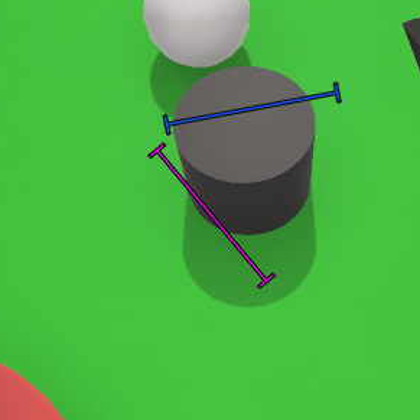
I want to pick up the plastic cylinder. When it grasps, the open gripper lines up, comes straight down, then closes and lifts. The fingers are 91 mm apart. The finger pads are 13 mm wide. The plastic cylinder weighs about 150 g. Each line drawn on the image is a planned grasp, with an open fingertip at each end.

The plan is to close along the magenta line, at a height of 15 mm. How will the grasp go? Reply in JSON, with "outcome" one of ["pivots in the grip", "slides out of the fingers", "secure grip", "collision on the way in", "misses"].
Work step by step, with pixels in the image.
Open fingertips: [157, 150] and [266, 280]
Way in: clear.
The fingers overlap it by 36 mm from their tips.
They meet a corner or a slope.
That's too steep for friction to hold.
Answer: {"outcome": "slides out of the fingers"}
